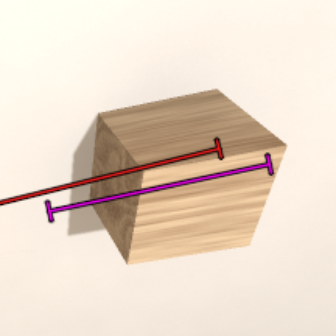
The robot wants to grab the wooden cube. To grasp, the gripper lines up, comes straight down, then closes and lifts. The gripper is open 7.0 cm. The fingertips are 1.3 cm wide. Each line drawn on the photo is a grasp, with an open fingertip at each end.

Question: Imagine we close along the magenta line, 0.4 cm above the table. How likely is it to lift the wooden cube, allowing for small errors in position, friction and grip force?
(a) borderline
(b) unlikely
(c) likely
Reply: c
